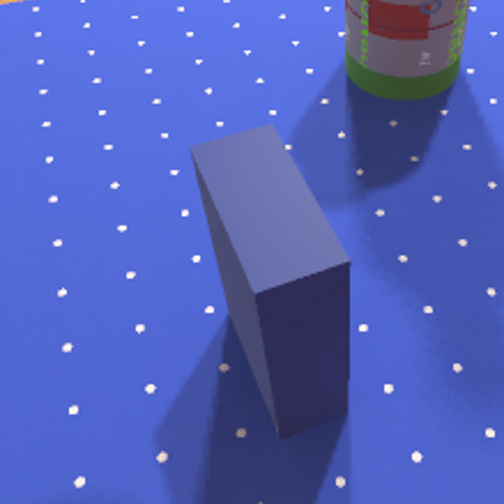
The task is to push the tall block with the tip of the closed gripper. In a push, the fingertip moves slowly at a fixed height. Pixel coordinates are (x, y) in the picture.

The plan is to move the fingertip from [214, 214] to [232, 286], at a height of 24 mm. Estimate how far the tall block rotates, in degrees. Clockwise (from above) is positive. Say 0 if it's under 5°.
-7
